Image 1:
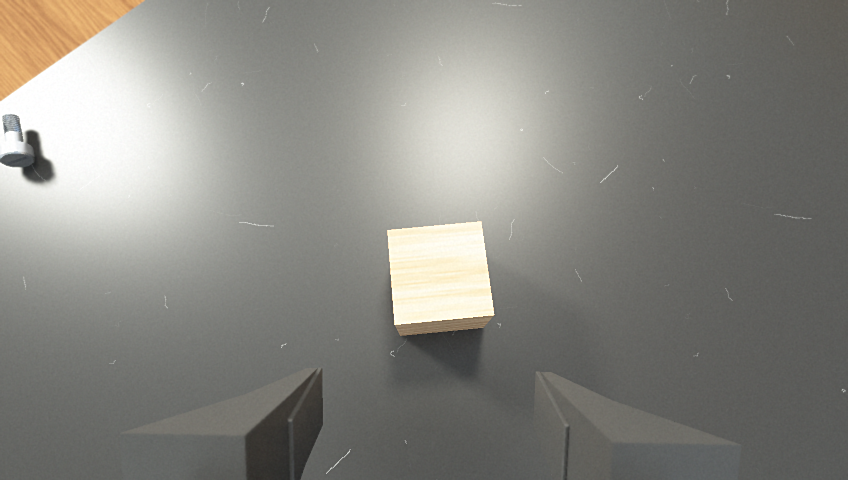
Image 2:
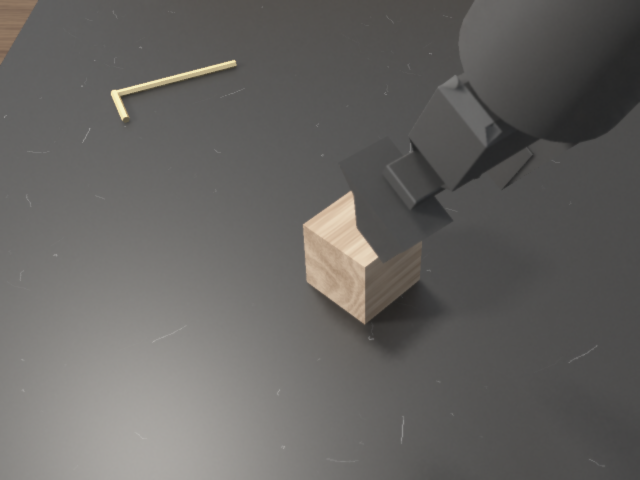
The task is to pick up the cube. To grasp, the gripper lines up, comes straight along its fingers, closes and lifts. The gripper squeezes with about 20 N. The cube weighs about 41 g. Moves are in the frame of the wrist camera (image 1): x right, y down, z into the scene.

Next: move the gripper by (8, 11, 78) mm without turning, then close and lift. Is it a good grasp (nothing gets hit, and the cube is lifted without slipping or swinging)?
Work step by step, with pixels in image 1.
Open fingertips: (375, 363) and (511, 366)
Their height above the table: 12 mm
Way in: clear.
Between the pads: nothing. They close 7 mm to the side of it.
Answer: No

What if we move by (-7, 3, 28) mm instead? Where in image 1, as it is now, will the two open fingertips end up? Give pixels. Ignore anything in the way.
(318, 377) and (494, 380)

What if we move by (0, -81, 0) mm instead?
(322, 119) and (534, 121)

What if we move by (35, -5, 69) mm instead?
(436, 333) and (578, 335)

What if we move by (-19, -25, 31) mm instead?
(288, 297) and (461, 299)

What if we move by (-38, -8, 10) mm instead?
(209, 362) and (406, 365)

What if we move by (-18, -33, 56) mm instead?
(308, 271) and (458, 273)
